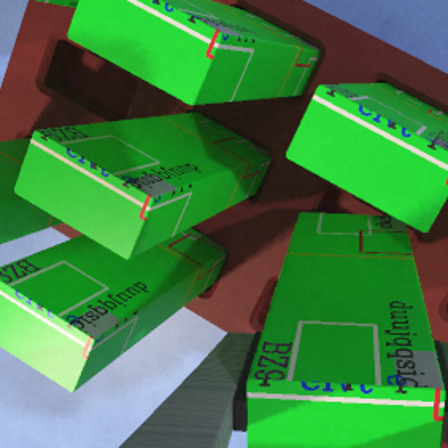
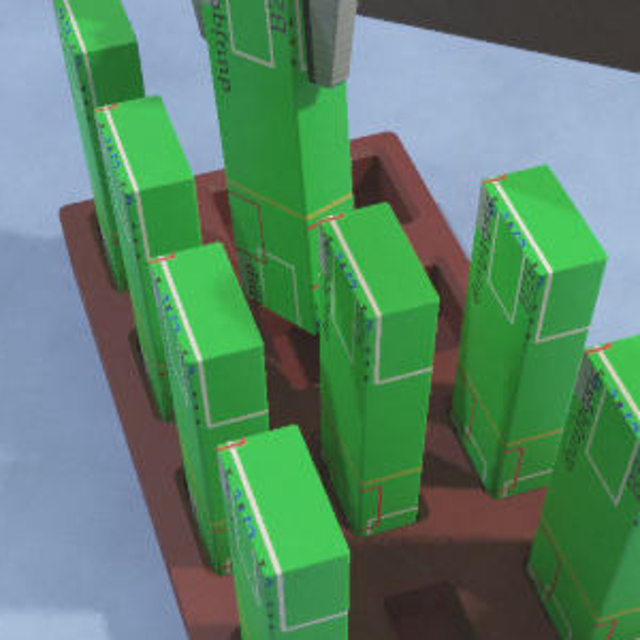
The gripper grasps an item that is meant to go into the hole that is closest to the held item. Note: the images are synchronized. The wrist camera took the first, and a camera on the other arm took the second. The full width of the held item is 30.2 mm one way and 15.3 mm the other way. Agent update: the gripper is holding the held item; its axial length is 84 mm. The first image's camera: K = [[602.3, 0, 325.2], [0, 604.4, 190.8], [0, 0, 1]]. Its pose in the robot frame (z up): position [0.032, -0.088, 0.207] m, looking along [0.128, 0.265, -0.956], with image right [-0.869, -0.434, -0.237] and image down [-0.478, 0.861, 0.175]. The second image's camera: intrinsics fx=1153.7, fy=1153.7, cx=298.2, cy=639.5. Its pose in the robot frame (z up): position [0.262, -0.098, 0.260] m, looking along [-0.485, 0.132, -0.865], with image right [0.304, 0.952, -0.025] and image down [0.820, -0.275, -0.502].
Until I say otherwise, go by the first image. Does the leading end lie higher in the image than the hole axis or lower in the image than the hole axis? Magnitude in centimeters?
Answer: higher, 0.13 cm

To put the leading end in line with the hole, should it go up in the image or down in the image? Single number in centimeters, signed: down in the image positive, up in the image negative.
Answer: 0.13

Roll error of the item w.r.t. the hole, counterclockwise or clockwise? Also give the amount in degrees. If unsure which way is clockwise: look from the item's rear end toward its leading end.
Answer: counterclockwise, 24°

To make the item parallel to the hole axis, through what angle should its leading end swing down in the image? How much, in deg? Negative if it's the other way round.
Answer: 5

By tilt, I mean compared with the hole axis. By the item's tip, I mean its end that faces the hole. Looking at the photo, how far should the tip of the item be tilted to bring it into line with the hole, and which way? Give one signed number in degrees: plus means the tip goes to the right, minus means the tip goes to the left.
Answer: 11°

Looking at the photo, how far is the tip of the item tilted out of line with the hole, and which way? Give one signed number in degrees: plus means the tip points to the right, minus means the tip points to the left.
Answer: -11°

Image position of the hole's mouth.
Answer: (356, 233)

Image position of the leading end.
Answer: (350, 239)

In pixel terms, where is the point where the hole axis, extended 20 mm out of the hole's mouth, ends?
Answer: (342, 250)

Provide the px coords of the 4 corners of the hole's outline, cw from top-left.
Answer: (322, 183), (416, 234), (389, 283), (298, 231)

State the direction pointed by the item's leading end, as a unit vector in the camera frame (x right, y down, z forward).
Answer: [0.05, -0.27, 0.96]

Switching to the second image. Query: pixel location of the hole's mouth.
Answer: (306, 335)

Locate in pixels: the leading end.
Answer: (299, 302)

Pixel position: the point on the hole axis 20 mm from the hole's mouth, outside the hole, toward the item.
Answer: (304, 278)

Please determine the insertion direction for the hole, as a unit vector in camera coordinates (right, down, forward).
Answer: [0.03, 0.50, 0.86]

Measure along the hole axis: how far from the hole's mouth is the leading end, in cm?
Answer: 1.23 cm

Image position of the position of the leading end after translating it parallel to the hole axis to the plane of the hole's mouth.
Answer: (300, 336)

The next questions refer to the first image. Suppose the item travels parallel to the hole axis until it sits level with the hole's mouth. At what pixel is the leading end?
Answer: (358, 229)

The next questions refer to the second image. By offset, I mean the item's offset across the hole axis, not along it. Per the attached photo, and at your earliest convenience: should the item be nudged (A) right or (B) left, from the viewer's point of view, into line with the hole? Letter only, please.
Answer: A
